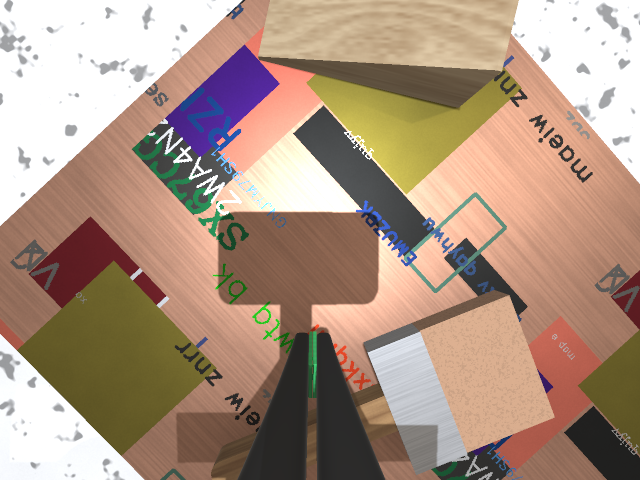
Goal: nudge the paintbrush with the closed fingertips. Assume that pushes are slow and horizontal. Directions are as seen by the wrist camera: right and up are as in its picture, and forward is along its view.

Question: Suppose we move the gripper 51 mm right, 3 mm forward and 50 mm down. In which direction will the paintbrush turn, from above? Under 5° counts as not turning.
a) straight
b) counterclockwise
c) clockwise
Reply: b
